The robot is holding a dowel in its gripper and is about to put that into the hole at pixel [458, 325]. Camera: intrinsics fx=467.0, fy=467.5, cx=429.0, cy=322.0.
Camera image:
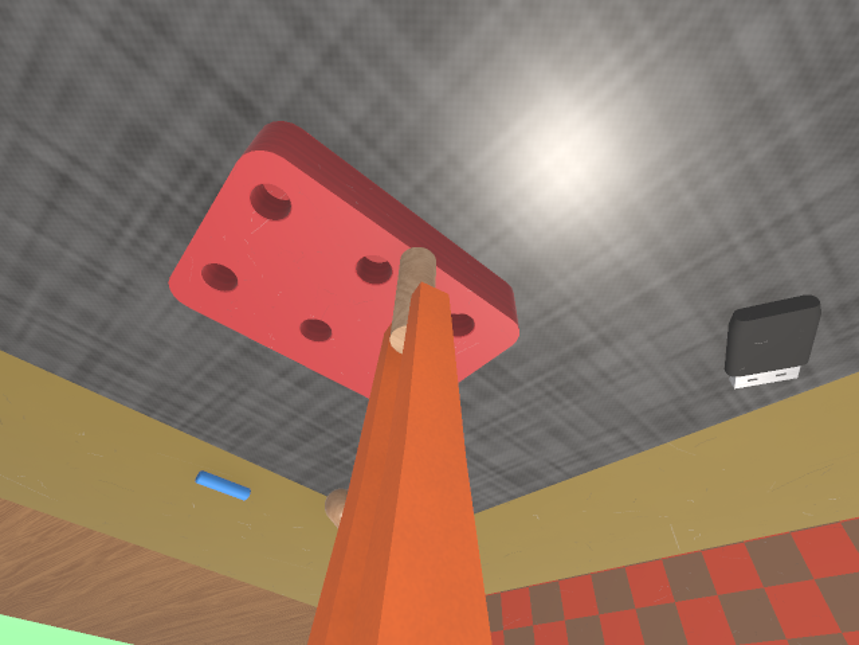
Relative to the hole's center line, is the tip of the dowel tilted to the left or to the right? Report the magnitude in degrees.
0°
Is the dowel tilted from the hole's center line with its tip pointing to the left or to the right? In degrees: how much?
0°
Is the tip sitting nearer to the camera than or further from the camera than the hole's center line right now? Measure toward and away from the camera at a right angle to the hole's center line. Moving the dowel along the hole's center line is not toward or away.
nearer
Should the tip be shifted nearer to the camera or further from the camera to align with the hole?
further
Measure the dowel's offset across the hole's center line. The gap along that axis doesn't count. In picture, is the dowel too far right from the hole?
No
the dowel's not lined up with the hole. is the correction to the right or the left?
to the right
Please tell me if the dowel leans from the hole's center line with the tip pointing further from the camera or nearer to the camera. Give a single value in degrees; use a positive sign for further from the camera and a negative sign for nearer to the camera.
0
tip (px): (418, 262)
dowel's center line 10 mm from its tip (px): (416, 282)
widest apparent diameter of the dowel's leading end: 36 px
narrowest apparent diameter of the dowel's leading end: 29 px
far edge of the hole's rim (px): (457, 337)
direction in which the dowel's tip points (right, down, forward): [0.03, -0.69, 0.72]
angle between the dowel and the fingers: 0°
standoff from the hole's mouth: 1.3 mm
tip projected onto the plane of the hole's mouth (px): (418, 259)
